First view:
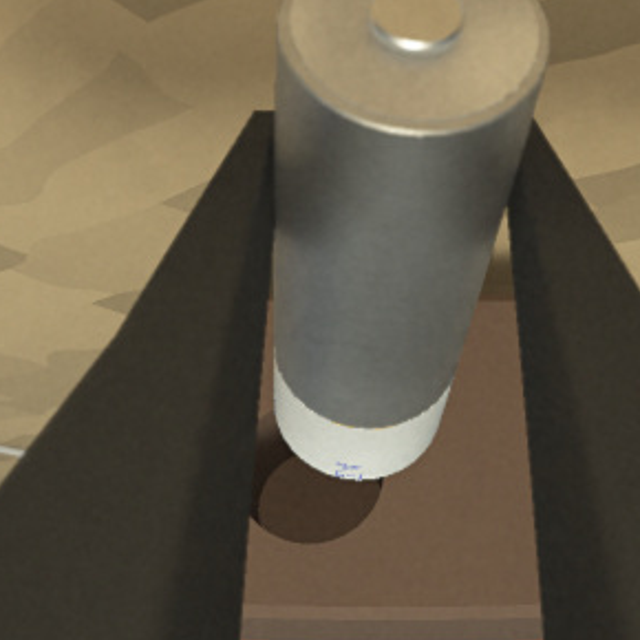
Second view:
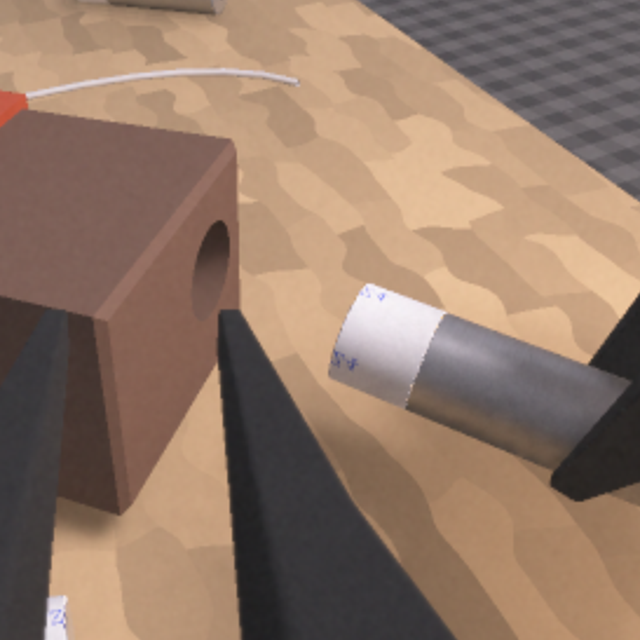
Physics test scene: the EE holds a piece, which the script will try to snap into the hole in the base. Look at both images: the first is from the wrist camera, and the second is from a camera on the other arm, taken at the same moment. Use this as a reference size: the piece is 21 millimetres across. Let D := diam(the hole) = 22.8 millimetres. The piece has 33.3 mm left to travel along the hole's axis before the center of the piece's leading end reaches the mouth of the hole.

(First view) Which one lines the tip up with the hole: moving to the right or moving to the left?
left

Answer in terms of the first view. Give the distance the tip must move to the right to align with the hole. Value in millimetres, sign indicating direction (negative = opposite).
-8.3

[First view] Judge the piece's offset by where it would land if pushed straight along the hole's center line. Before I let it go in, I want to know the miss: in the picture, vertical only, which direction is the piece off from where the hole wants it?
Up

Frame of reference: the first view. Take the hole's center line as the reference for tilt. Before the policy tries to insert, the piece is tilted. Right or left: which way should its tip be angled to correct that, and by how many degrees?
Right, 4.9 degrees

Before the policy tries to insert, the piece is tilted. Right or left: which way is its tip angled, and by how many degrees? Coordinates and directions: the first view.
Left, 4.9 degrees

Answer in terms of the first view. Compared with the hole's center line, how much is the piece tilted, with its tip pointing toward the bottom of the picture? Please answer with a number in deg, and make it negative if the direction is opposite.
8.3

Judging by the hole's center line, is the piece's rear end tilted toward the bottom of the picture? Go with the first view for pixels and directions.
no
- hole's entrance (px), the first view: (309, 471)
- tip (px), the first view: (357, 402)
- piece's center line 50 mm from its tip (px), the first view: (392, 173)
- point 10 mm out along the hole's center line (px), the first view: (304, 456)
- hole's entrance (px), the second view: (211, 270)
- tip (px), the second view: (348, 330)
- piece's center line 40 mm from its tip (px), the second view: (545, 408)
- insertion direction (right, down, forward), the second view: [-0.90, -0.20, 0.38]
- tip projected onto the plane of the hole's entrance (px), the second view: (197, 298)
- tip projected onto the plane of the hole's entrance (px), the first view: (363, 461)

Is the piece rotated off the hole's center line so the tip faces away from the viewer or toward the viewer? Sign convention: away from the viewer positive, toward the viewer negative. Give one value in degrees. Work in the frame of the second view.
-1.3
